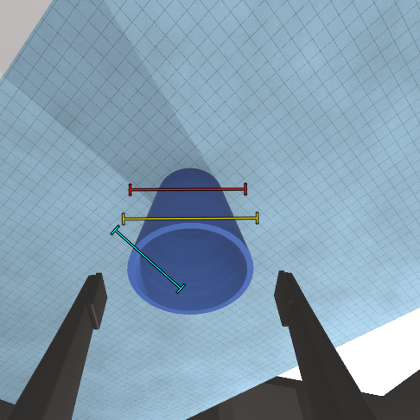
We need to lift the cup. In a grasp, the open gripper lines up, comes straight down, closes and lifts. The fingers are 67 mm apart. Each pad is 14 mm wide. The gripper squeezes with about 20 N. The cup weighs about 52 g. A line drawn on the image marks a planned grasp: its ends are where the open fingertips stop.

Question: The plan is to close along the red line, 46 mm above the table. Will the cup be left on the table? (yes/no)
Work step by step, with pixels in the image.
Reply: Open fingertips: (130, 189) and (245, 189)
Way in: clear.
The fingers overlap it by 35 mm from their tips.
They meet a corner or a slope.
That's too steep for friction to hold.
Answer: yes
